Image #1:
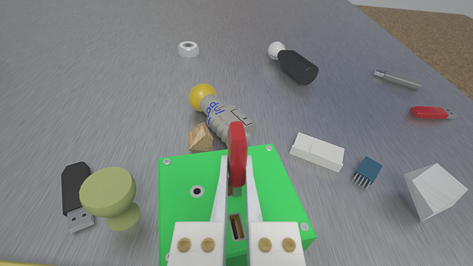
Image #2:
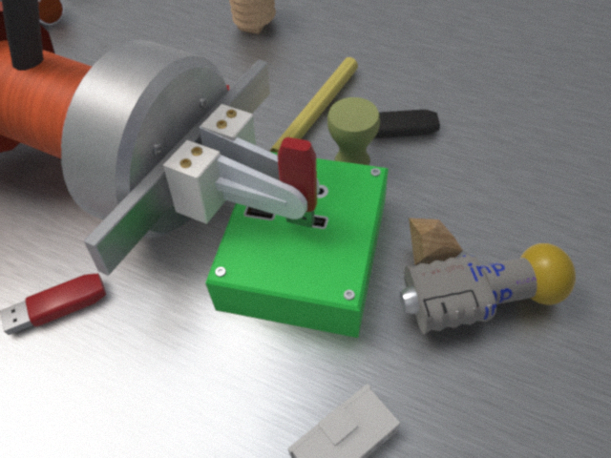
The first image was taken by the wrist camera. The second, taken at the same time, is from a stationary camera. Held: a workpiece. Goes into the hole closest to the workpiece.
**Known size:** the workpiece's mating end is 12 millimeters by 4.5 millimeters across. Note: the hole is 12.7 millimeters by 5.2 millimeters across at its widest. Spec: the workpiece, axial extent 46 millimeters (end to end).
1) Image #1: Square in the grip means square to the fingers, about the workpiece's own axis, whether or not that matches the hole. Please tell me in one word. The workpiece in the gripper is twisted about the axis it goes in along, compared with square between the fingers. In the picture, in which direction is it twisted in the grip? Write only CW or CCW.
CCW
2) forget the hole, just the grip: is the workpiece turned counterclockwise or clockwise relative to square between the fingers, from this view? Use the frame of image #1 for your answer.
counterclockwise
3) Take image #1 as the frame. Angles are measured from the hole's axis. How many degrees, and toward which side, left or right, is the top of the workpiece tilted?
4 degrees, left
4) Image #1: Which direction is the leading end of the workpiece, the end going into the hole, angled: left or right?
right
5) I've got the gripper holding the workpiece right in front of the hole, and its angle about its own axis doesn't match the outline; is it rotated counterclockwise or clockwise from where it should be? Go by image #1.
It's rotated 5° clockwise from where it should be.
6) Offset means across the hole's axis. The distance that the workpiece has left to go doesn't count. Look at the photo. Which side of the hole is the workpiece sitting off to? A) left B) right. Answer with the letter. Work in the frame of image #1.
B
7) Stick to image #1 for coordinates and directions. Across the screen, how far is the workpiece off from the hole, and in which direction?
5.1 mm to the right
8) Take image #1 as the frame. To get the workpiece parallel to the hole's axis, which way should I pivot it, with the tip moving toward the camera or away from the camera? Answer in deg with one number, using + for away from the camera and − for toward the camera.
-1
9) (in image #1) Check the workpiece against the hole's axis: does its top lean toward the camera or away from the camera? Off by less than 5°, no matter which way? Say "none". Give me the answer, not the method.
none
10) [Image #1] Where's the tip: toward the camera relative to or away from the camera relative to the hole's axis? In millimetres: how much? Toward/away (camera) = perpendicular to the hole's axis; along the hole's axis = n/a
Toward, 2.4 mm
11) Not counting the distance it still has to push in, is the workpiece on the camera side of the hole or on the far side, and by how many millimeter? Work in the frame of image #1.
On the camera side, 2.4 mm.
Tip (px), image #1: [235, 187]
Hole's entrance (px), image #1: [226, 186]
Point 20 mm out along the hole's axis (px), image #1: [228, 165]
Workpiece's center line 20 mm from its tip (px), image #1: [236, 166]
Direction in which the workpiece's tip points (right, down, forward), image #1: [-0.02, 0.70, 0.71]
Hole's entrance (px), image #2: [311, 220]
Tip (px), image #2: [300, 221]
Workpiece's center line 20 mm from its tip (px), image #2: [298, 190]
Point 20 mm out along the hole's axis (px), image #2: [309, 192]
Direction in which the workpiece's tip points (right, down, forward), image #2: [0.03, 0.63, 0.78]
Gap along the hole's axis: 3.7 mm
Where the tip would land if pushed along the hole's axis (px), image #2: [301, 226]
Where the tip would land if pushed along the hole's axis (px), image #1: [235, 190]
